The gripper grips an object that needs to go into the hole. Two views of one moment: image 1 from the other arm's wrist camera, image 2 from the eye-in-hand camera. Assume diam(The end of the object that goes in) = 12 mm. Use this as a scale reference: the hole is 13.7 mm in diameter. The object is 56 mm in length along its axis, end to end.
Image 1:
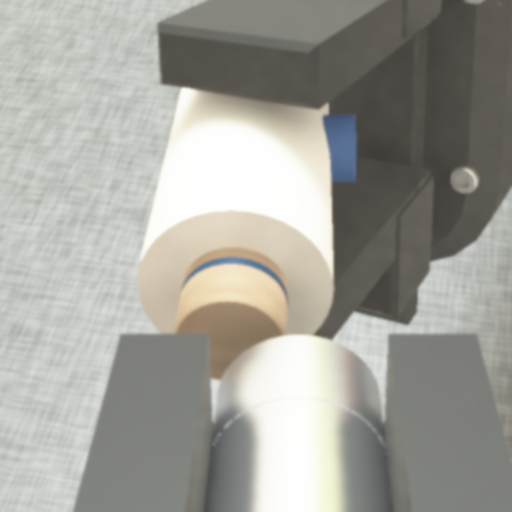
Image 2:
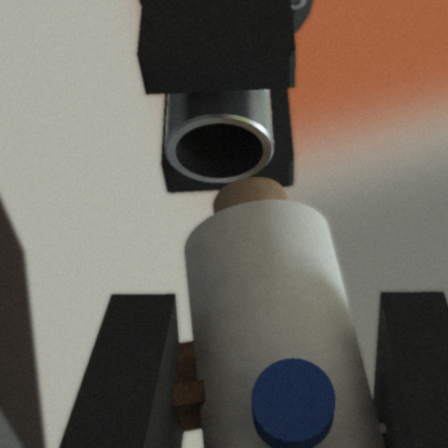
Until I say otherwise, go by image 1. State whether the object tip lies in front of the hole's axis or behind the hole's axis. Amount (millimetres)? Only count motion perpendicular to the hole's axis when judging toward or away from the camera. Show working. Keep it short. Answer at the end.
Image 1: tip at (229, 342), hole at (298, 400)
Image 2: tip at (249, 199), hole at (219, 152)
Let g be the gap along the axis, d the offset away from image 1's camera, and s the offset to the right in image 1
s ≈ -7.5 mm
In image 1 it looks 5.8 mm out along the axis: 0.65 g - 0.76 d - 0.04 s = 5.8
In image 2 it looks 4.7 mm across the axis (right is positive): -0.99 d - 0.12 s = 4.7
Solving: g = 4.0 mm, d = -3.8 mm
Answer: In front, 3.8 mm
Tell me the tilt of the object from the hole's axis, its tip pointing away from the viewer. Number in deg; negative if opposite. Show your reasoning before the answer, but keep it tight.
Tip at (229, 342)
50 mm back along its center line: (254, 105)
If it were straight, that would be at (250, 137)
The difference has a component of 33.0 px toward the viewer
At about 6.0 px/mm, that's 33.0 / 6.0 = 5.5 mm
Its tail end leans asin(5.5 / 50) = 6° that way, so its tip points away from the viewer
Answer: 6
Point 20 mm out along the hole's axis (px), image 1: (298, 289)
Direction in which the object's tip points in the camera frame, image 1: [-0.01, 0.48, -0.88]
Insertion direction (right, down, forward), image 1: [0.00, 0.38, -0.92]
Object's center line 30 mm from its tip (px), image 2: (281, 379)
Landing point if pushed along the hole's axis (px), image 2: (248, 178)
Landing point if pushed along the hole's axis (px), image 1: (226, 367)
